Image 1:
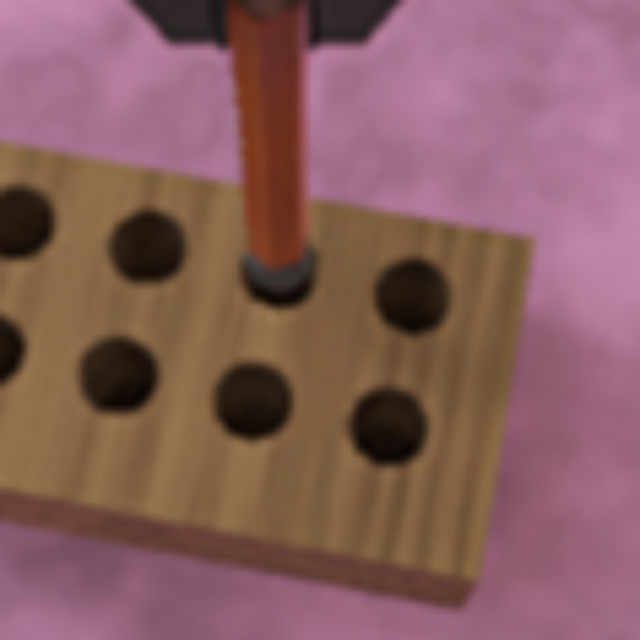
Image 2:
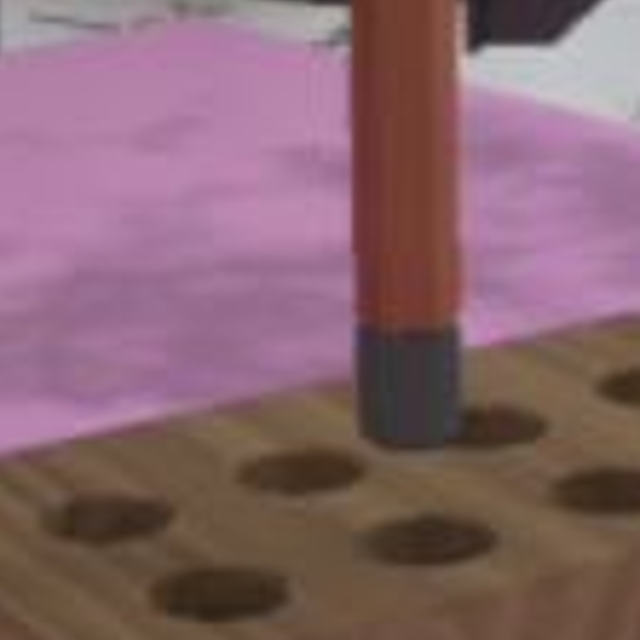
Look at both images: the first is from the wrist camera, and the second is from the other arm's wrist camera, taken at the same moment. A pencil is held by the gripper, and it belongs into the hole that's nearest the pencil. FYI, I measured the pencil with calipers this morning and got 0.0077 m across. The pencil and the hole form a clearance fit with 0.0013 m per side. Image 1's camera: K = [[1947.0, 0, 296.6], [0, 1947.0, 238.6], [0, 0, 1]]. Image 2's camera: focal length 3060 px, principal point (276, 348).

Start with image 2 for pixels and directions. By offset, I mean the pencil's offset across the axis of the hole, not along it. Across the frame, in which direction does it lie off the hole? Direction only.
left

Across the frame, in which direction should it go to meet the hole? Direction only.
right

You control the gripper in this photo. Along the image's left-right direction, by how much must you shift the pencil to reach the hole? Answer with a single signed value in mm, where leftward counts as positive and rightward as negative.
-0.9 mm
